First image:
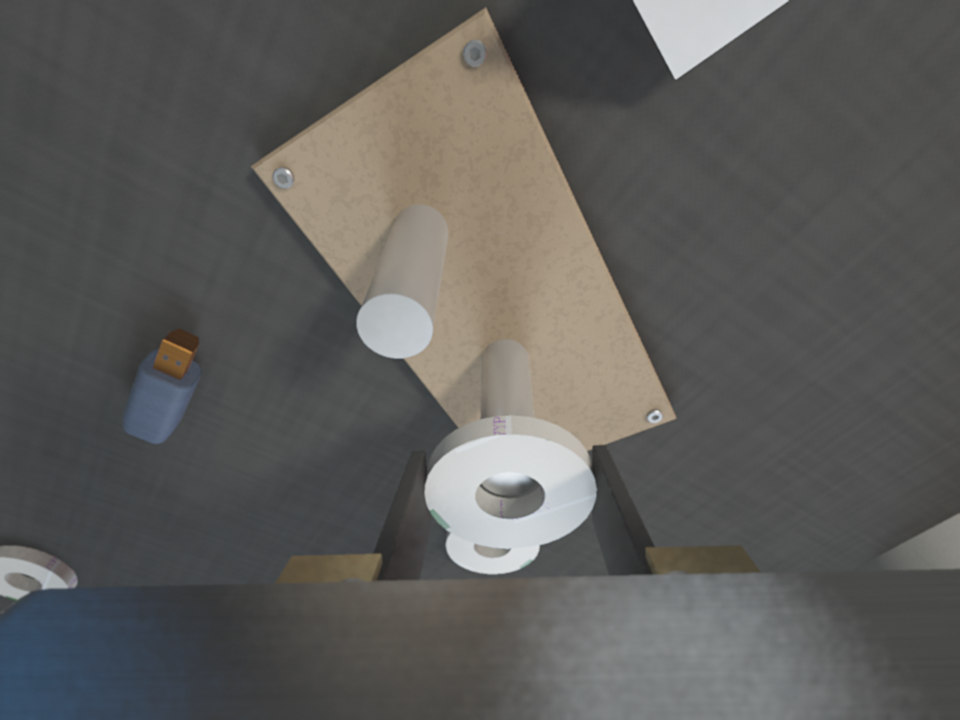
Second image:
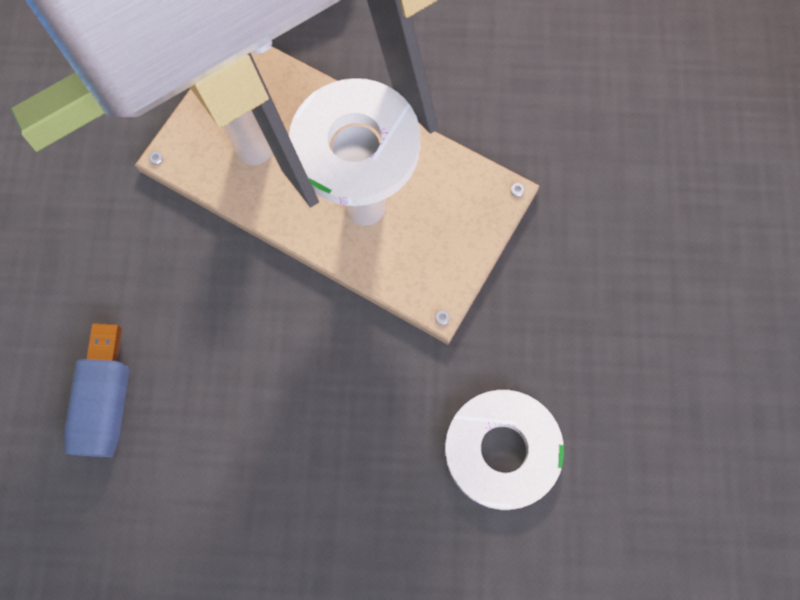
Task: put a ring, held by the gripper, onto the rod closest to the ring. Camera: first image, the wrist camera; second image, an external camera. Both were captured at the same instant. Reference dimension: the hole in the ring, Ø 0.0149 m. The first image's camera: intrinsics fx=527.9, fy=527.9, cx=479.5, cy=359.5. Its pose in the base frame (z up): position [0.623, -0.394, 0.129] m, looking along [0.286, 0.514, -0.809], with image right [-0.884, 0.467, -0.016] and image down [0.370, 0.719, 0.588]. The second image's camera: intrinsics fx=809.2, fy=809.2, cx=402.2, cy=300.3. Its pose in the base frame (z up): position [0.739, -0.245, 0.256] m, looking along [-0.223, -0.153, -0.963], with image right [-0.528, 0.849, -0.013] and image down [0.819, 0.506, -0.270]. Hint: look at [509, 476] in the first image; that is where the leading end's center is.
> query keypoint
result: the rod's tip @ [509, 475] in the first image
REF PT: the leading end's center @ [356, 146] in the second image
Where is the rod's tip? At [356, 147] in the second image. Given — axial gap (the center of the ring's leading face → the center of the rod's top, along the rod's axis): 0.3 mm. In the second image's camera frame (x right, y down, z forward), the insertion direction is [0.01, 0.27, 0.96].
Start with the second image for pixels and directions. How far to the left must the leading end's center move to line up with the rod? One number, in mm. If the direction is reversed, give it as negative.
0.0
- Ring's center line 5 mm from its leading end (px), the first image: [510, 494]
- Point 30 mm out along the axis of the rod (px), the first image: [514, 607]
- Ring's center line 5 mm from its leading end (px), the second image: [354, 138]
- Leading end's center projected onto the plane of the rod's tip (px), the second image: [356, 147]
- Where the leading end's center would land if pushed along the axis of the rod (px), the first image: [509, 475]
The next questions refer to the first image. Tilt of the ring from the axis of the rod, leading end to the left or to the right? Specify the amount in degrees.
0°
